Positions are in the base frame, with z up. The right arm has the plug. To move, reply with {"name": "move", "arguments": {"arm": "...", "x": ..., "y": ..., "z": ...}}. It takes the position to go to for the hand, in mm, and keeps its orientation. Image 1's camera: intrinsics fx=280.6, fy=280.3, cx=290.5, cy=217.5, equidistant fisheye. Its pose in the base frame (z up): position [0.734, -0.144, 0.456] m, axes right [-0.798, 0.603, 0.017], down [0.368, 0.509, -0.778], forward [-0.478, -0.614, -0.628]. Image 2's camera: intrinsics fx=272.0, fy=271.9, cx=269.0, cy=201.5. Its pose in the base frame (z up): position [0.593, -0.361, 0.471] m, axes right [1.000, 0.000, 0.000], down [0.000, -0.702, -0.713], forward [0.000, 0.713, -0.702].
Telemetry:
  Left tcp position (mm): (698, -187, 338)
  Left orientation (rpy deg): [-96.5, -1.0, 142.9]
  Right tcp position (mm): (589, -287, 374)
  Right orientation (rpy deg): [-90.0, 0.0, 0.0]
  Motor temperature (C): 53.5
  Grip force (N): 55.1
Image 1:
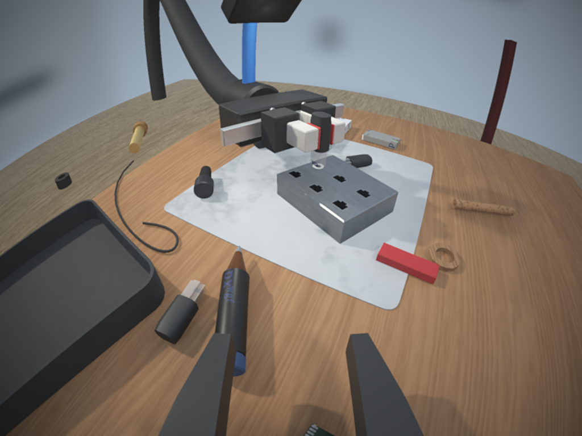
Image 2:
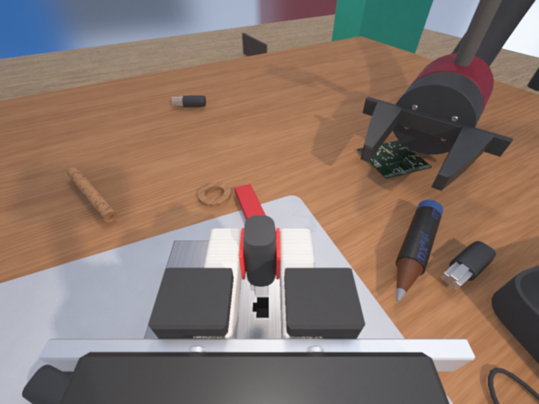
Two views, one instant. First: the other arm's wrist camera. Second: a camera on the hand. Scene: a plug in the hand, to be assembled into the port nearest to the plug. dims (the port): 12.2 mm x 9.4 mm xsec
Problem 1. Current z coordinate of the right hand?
374
